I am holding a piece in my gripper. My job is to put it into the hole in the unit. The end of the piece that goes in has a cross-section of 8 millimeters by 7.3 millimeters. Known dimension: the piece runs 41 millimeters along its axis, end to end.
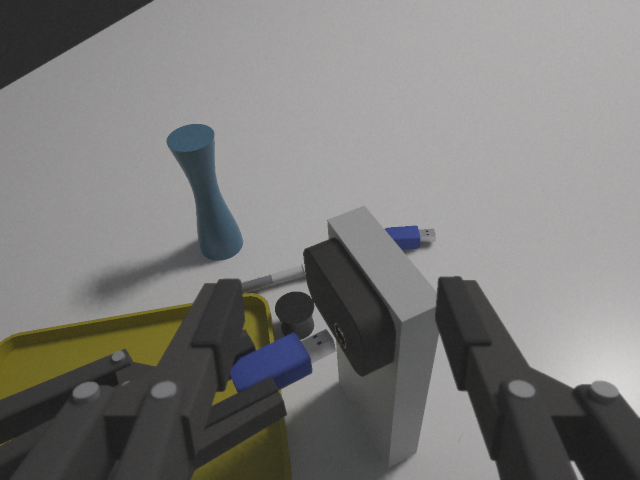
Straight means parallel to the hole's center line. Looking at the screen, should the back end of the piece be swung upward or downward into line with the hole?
upward

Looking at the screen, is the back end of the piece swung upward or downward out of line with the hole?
downward

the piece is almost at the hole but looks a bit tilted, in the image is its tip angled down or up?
its tip is angled up.
